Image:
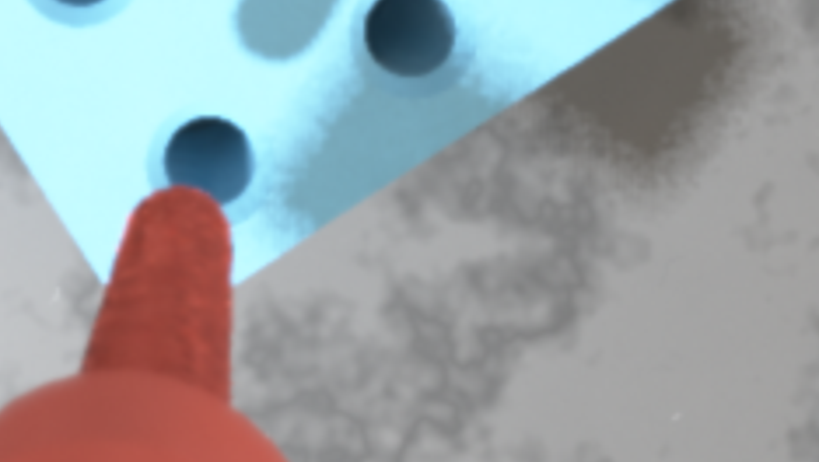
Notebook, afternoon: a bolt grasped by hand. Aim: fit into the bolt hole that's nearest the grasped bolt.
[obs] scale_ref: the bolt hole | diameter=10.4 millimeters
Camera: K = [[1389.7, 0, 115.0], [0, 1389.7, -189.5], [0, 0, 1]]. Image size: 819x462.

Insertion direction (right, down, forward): [0.00, 0.01, 1.00]

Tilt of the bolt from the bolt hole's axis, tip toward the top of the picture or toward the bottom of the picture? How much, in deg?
Down, 1°

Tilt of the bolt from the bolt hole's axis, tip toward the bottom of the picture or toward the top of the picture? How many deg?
Down, 1°
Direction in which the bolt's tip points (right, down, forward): [0.09, 0.04, 1.00]
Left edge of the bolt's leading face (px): x=124, y=238
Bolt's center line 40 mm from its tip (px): x=148, y=422
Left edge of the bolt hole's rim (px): x=163, y=165
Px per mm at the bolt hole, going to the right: 9.1

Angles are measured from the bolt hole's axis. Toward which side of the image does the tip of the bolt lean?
Right

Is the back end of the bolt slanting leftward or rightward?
It slants leftward.

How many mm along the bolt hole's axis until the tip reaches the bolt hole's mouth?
Unclear when looking along the axis: probably 28 to 45 mm. A side view would settle it.
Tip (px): x=178, y=239
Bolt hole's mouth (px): x=210, y=165
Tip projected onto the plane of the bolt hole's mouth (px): x=166, y=157
